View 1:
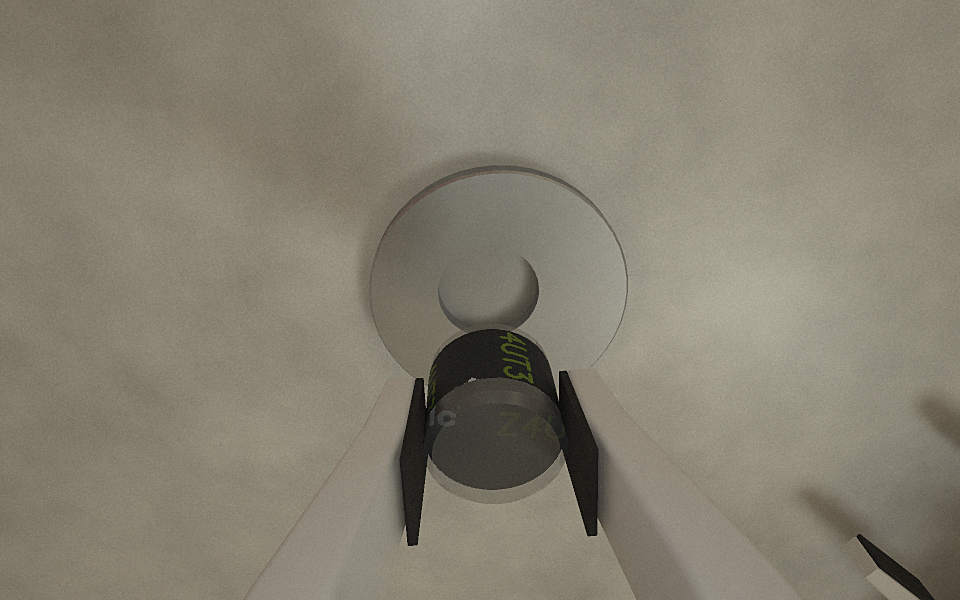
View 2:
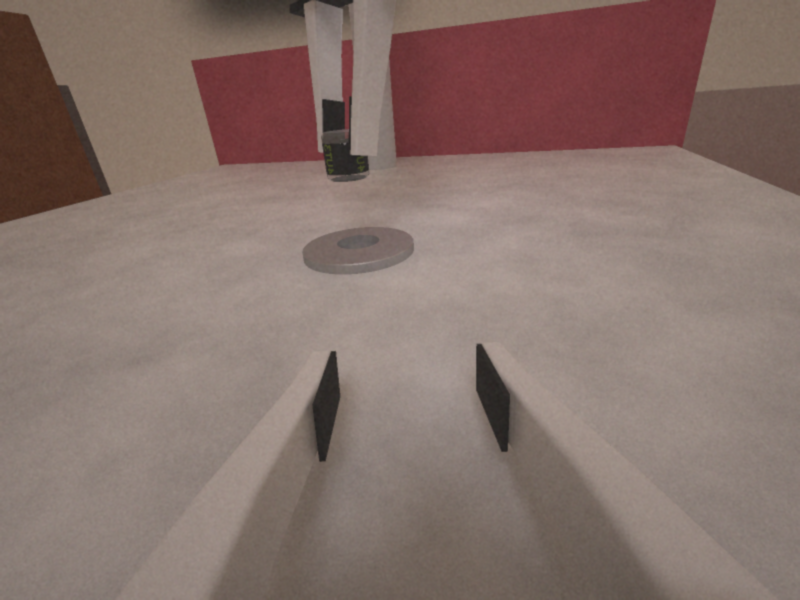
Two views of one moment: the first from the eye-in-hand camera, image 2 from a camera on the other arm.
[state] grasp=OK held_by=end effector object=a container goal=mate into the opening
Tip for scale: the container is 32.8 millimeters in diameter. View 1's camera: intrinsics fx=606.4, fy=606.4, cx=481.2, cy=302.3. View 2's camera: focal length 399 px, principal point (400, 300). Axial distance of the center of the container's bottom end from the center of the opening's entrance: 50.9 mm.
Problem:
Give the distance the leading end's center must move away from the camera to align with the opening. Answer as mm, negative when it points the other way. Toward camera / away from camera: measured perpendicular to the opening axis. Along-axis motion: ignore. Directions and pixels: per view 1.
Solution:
0.3
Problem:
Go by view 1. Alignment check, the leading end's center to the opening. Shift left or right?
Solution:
Right
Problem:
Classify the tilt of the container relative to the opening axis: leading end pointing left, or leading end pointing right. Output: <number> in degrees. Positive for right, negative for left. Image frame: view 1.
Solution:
0
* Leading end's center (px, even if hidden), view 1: (489, 372)
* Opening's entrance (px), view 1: (488, 292)
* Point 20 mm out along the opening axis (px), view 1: (491, 319)
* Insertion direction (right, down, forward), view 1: [-0.03, -0.45, 0.89]
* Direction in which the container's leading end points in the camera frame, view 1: [-0.03, -0.45, 0.89]
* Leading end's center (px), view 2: (348, 178)
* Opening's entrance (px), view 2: (358, 241)
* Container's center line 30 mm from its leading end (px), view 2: (343, 136)
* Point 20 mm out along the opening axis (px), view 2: (355, 217)
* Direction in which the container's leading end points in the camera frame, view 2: [0.08, 0.89, 0.45]
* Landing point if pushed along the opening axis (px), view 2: (357, 241)
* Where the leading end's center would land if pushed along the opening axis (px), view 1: (483, 292)
